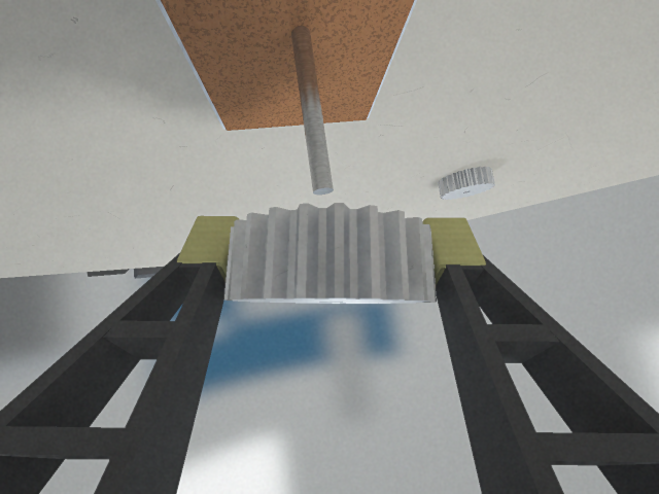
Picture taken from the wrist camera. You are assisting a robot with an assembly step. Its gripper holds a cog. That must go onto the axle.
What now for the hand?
Tilt the cog's tail end 8.3 deg right and 6.9 deg away from the camera, pivoting on its leading end. Shift the cog 4.0 mm away from the camera. Then guide it straight on.
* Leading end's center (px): (330, 238)
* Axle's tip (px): (323, 191)
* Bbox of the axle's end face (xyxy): [313, 187, 333, 194]
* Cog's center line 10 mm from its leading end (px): (330, 281)
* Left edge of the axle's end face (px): (313, 193)
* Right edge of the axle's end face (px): (333, 190)
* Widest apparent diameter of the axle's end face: 21 px
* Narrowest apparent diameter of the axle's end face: 6 px
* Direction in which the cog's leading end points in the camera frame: [0.01, -0.98, 0.22]
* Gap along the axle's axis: 12.7 mm
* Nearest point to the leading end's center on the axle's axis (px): (330, 240)
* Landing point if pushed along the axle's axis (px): (323, 186)
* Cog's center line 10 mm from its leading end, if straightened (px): (336, 281)
